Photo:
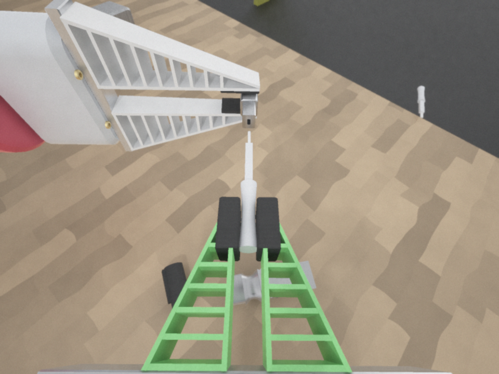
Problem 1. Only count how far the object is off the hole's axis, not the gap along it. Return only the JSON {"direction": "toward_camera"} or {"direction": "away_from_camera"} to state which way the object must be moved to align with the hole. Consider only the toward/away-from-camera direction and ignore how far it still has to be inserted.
{"direction": "toward_camera"}
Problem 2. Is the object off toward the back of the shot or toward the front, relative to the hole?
Toward the back
